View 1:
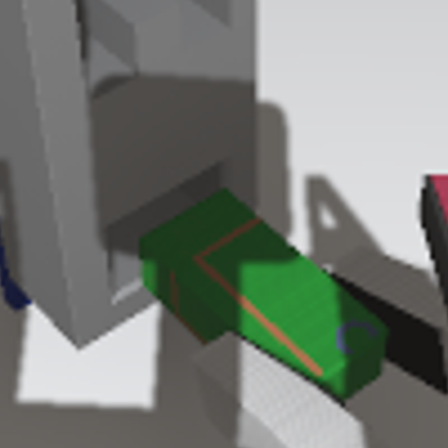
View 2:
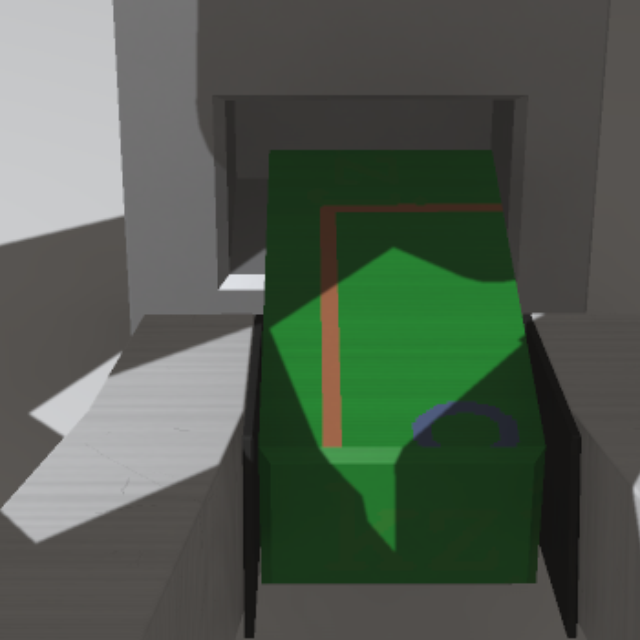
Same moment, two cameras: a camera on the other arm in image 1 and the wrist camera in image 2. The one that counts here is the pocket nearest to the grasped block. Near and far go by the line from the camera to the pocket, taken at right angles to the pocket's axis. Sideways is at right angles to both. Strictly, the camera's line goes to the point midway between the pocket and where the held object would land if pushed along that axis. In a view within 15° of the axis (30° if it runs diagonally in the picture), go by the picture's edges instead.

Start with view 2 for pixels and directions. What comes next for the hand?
It's lined up and straight, so slide it straight in.
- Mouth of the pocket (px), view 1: (170,230)
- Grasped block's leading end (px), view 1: (181,233)
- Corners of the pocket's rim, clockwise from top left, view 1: (109,229), (225,162), (226,231), (116,297)
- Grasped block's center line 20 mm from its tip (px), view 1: (242,290)
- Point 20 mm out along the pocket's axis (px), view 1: (231,286)
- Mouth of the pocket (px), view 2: (368,195)
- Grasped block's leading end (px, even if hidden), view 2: (379,204)
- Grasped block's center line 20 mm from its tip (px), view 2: (386,314)
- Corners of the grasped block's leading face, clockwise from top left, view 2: (278,153), (481,153), (477,254), (279,255)
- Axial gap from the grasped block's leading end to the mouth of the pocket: 2.2 mm
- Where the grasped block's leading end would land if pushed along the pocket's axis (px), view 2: (378,194)
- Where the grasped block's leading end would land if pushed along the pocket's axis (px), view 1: (174,227)
